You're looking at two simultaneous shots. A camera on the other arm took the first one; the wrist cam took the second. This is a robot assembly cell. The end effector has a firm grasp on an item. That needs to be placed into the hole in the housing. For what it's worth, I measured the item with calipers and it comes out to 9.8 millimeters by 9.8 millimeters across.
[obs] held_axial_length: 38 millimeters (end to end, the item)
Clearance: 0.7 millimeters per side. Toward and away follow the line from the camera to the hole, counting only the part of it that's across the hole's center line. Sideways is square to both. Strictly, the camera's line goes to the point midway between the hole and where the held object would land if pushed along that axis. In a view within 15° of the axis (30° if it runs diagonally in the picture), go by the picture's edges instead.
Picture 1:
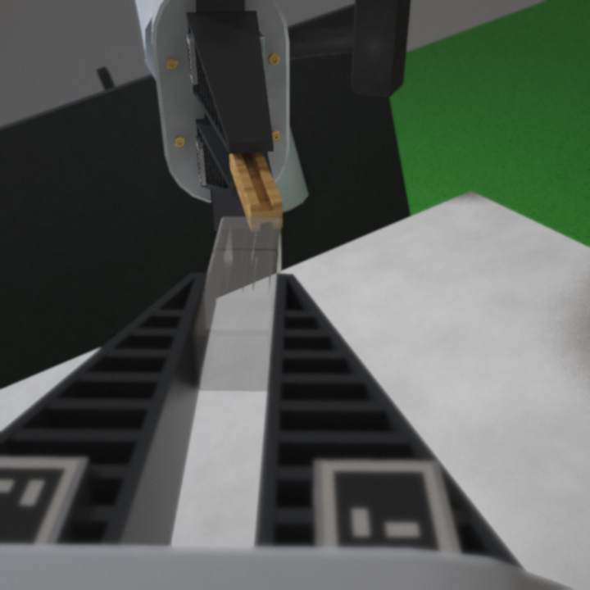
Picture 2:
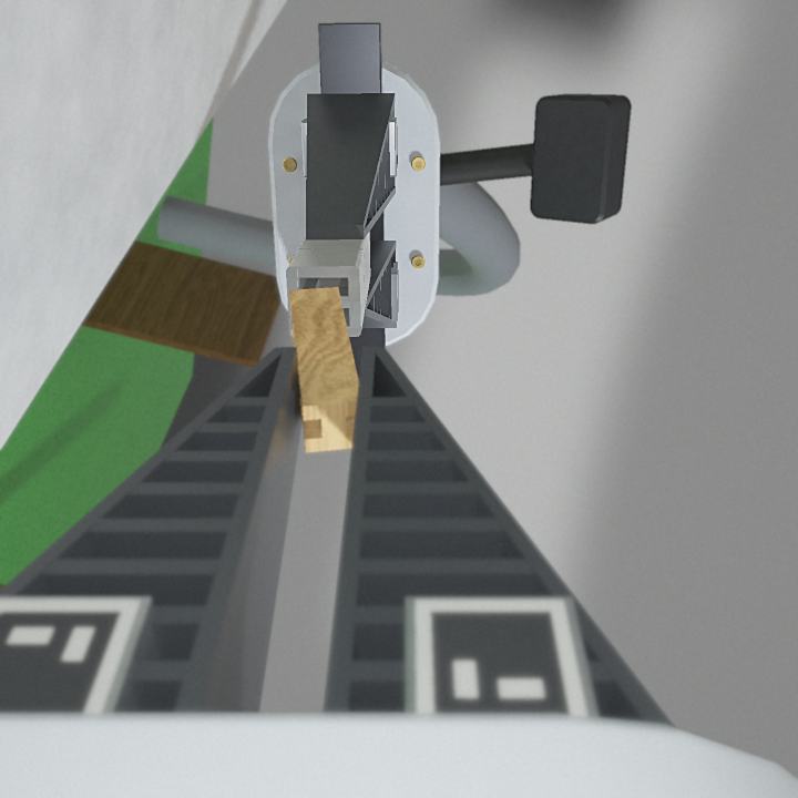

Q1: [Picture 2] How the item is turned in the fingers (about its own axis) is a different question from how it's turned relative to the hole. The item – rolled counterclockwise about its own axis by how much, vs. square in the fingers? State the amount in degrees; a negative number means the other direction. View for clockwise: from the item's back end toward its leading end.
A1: -1
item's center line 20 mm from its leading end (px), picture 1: [253, 182]
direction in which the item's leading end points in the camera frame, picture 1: [0.24, 0.66, -0.71]
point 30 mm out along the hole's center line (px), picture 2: [309, 345]
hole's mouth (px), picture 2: [324, 302]
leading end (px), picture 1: [266, 216]
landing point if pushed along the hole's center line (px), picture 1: [263, 243]

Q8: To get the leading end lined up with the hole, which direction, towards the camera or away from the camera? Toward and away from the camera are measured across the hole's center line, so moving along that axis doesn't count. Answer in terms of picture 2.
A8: away

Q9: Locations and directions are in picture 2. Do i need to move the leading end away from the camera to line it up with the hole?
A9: yes

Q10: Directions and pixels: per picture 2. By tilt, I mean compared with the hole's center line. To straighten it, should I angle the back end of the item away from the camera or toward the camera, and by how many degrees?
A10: Toward the camera, 10 degrees

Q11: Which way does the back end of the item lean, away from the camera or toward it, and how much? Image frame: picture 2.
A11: Away from the camera, 10 degrees.

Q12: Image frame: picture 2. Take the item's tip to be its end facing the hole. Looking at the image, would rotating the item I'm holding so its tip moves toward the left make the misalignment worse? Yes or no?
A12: Yes

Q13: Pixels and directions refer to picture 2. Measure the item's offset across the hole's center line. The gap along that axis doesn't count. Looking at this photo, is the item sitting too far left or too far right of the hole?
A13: It's sitting too far left.

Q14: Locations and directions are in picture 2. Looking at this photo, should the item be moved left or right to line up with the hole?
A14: It should be moved right.
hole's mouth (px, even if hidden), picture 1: [251, 243]
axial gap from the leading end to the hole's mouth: 17 mm
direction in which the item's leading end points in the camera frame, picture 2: [-0.16, -0.60, 0.79]
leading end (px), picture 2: [314, 309]
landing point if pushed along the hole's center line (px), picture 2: [323, 287]
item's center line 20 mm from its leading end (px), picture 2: [324, 365]

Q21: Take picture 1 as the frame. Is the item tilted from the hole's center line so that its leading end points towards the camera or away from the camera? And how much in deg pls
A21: 8° away

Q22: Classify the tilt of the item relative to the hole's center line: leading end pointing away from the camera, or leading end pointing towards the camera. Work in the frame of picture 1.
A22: away

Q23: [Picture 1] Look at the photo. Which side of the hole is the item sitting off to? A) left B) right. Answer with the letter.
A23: B

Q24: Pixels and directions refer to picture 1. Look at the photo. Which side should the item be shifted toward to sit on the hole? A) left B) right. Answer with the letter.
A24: A
